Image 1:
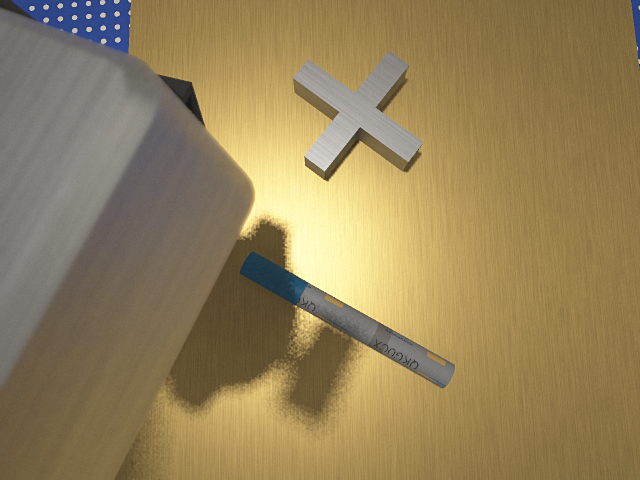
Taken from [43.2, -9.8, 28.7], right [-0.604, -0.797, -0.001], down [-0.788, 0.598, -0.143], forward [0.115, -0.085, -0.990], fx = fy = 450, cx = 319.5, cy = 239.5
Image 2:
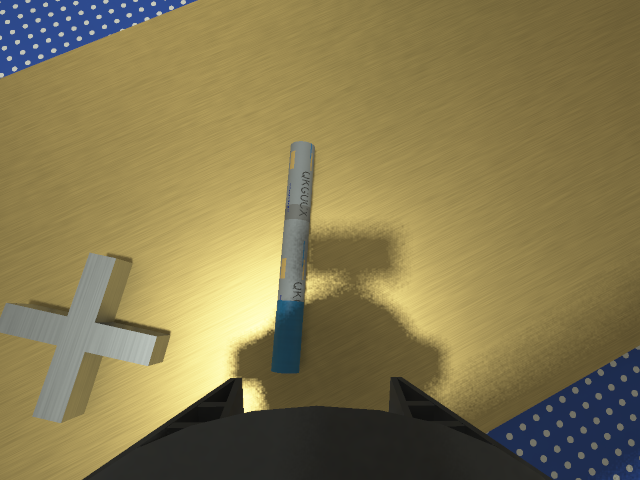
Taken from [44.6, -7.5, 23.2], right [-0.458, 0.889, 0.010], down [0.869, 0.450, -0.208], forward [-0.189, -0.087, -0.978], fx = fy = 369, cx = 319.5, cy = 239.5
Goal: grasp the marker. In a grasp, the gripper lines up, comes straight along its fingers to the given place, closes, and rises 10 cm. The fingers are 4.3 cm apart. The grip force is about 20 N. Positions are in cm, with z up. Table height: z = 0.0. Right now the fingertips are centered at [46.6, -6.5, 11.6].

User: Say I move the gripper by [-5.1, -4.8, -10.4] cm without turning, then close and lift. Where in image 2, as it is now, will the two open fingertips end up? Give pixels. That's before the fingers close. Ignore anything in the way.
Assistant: [249, 244] and [320, 244]

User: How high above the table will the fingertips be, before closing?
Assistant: 1.2 cm

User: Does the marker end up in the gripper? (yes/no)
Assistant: yes

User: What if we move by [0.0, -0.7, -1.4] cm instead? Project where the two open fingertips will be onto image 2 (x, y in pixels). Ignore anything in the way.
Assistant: [234, 380] and [363, 379]

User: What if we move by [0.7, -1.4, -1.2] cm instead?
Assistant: [202, 389] and [334, 388]

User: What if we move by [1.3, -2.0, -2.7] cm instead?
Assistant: [190, 390] and [309, 390]
